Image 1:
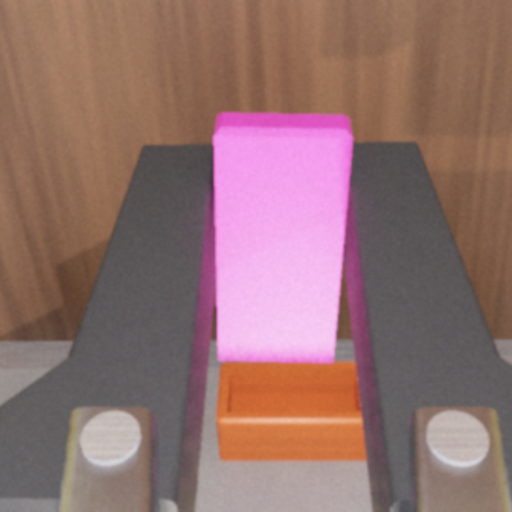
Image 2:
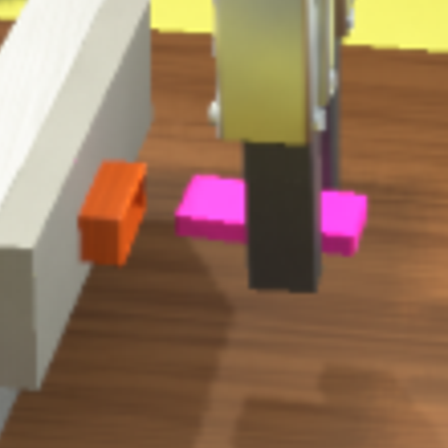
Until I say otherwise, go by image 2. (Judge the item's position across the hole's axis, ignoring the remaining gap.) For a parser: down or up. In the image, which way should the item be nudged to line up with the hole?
down
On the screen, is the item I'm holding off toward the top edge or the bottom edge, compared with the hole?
top
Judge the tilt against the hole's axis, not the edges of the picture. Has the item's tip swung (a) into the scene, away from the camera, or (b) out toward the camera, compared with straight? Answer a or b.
a
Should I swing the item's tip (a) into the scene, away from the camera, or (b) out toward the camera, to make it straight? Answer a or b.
b
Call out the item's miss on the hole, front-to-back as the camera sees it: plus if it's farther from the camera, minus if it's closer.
+1.1 mm
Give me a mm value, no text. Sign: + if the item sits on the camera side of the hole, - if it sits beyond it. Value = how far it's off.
-1.1
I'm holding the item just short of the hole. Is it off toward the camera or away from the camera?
It's off away from the camera.
